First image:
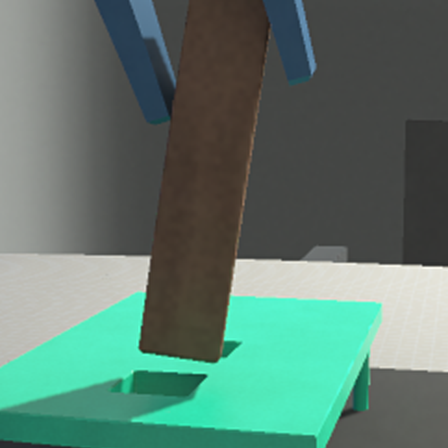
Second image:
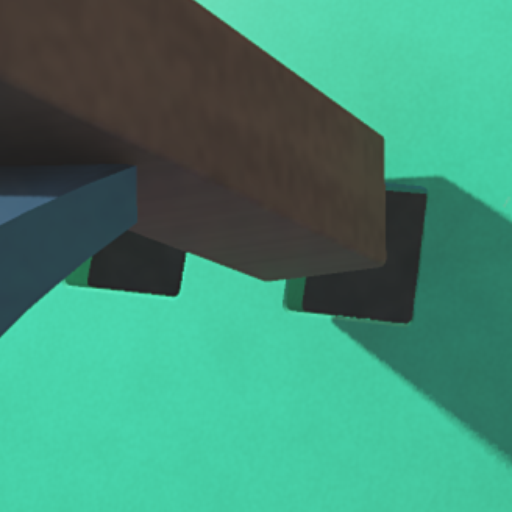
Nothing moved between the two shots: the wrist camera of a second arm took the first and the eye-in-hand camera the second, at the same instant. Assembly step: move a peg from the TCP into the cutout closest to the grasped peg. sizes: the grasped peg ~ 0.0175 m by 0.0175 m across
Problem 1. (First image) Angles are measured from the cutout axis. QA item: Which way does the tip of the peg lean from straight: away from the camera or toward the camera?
The tip leans 5° toward the camera.
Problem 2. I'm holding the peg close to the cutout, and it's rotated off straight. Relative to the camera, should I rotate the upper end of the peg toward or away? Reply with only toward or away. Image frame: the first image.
toward
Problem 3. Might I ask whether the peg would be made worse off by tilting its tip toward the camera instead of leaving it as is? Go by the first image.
Yes
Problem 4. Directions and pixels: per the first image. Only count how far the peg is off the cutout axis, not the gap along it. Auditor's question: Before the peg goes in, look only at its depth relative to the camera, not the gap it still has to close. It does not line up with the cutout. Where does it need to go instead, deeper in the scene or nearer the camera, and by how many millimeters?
Nearer the camera, 1.1 mm
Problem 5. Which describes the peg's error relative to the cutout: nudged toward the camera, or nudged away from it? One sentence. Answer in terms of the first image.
It's nudged away from the camera.
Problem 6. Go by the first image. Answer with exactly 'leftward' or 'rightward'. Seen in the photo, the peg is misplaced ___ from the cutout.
rightward
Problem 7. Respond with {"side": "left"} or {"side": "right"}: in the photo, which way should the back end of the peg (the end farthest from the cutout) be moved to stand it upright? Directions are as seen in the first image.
{"side": "left"}
